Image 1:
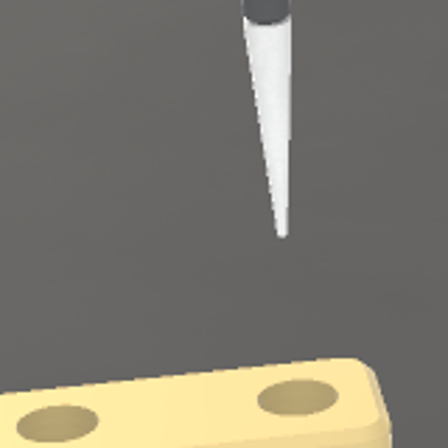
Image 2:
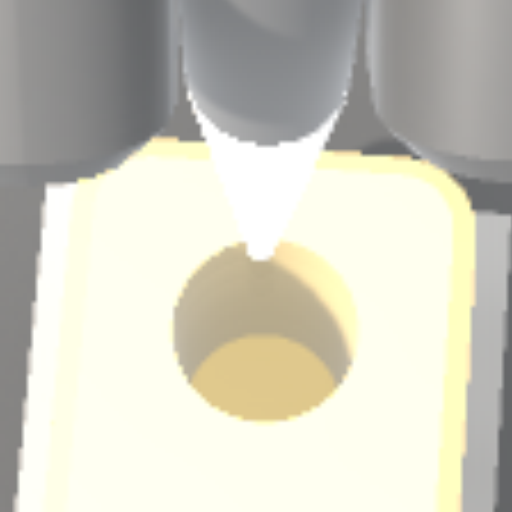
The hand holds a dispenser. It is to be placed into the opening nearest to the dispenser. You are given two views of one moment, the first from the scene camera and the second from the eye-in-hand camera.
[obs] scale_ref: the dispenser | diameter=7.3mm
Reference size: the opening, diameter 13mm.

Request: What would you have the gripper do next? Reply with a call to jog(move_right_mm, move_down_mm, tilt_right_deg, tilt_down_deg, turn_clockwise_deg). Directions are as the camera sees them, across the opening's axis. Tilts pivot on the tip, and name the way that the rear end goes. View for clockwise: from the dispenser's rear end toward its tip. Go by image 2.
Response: jog(0.4, -0.6, 0, 0, 0)

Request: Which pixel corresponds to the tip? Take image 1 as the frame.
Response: (282, 234)

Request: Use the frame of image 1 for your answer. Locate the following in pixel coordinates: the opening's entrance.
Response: (297, 397)

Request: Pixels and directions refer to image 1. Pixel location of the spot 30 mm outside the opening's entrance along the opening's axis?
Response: (286, 224)

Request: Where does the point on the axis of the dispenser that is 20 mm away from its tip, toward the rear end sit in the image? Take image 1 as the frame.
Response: (274, 114)

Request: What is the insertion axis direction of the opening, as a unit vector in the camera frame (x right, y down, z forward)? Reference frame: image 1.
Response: [0.03, 0.91, 0.41]

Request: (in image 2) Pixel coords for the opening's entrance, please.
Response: (265, 330)

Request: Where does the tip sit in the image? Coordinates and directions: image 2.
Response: (261, 248)

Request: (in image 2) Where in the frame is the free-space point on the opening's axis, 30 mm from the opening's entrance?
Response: (268, 230)

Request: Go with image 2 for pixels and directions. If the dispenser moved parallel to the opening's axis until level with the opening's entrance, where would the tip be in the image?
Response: (259, 338)

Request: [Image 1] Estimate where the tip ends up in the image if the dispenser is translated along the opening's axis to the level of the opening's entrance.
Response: (293, 397)
